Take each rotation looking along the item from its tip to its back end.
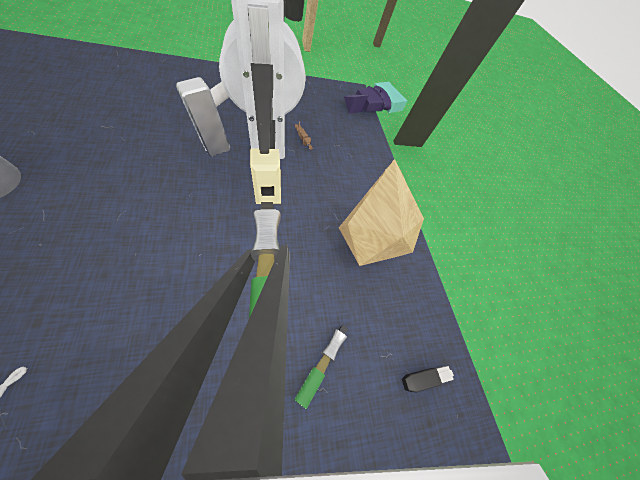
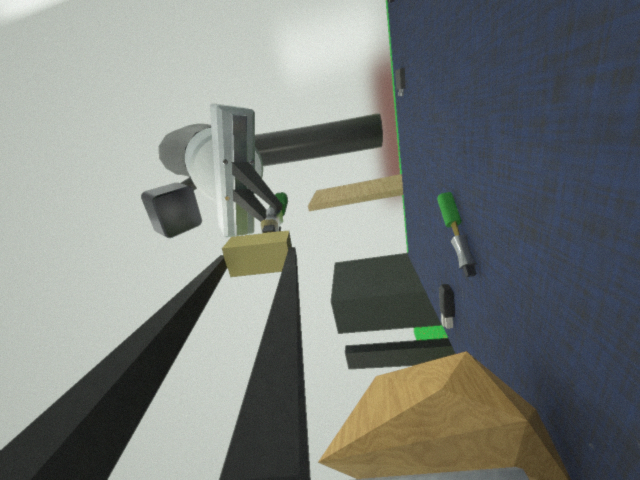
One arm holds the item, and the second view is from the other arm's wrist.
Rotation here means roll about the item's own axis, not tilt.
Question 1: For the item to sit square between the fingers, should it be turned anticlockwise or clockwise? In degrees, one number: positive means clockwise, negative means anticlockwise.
12
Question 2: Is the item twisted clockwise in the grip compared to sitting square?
no
